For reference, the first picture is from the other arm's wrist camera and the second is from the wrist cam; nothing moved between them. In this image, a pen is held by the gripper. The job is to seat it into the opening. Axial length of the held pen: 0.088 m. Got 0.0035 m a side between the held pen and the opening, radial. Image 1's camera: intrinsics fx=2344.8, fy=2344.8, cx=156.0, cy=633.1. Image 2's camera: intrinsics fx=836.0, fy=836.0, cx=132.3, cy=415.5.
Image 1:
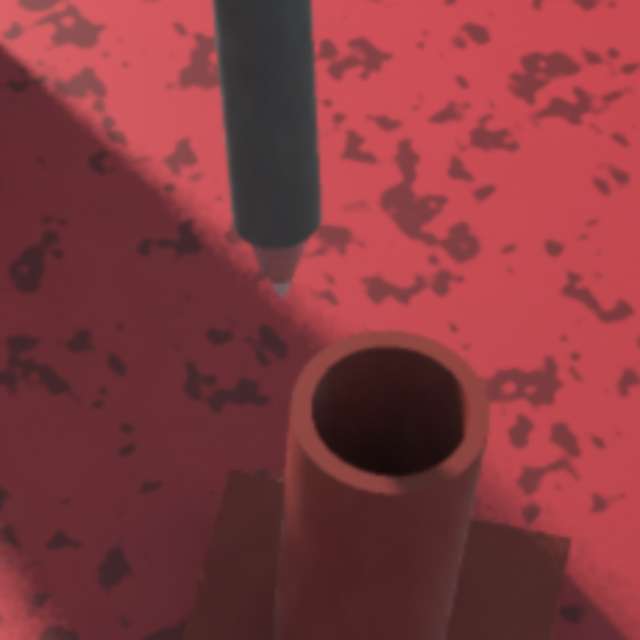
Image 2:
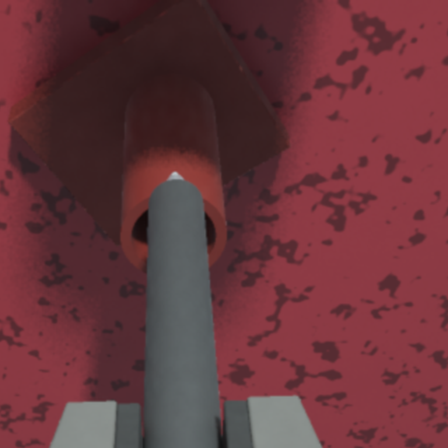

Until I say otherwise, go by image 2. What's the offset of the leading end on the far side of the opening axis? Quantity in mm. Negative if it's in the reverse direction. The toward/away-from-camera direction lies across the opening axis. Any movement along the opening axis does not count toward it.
-15.5
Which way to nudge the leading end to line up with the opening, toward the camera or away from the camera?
away
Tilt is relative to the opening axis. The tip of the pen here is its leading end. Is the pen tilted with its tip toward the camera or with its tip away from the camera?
It's tilted 7.1° with its tip away from the camera.
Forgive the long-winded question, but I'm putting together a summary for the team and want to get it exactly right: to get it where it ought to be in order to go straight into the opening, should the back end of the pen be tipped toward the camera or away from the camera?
Away
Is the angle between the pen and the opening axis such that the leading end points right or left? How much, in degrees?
right, 0.2 deg
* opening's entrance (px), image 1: (390, 410)
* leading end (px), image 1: (282, 293)
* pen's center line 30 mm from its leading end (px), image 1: (266, 61)
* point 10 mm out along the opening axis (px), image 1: (399, 349)
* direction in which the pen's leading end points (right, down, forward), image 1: [0.09, 0.57, 0.82]
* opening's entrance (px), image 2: (173, 237)
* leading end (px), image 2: (175, 174)
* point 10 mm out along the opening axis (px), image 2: (174, 272)
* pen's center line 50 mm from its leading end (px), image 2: (180, 356)
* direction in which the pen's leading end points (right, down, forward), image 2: [0.03, -0.66, 0.75]
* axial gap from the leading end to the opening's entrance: 3.8 mm
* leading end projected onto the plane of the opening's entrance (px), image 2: (174, 162)
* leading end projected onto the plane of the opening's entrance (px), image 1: (280, 316)
